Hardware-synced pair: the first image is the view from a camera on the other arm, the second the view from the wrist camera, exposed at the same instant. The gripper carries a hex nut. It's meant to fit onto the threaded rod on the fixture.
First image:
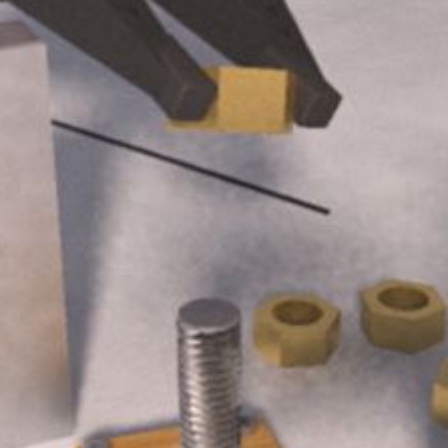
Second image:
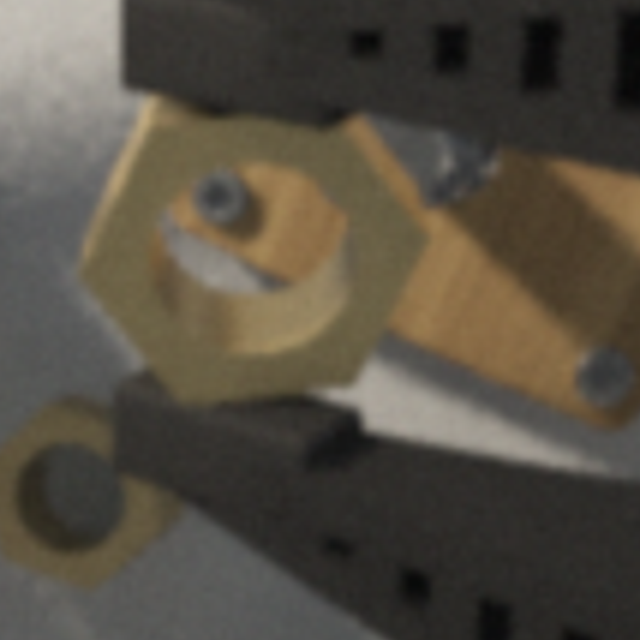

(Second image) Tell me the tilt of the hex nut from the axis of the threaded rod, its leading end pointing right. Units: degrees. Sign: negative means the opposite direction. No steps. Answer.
-12
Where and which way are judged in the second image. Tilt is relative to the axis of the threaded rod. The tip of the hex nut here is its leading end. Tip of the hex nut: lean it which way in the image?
Right
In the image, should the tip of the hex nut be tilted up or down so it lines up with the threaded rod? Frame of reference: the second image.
down
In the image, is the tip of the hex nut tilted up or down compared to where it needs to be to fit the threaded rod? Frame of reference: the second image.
up
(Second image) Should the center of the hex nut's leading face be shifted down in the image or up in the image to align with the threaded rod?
up
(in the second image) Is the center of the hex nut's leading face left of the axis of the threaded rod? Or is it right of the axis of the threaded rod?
left
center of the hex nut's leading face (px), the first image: [230, 132]
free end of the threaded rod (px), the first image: [208, 312]
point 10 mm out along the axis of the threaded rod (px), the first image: [208, 263]
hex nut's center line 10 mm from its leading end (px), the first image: [233, 71]
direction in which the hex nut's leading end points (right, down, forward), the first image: [-0.05, 0.99, 0.10]
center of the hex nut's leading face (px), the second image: [253, 207]
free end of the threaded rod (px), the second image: [378, 154]
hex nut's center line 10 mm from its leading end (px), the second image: [253, 259]
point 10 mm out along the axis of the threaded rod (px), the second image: [357, 156]
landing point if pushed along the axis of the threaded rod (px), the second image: [345, 188]
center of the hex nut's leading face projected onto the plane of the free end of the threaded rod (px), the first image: [231, 312]
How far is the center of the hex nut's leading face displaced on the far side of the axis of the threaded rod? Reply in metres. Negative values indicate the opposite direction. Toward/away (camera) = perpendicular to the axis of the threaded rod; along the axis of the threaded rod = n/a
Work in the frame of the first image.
-0.0001
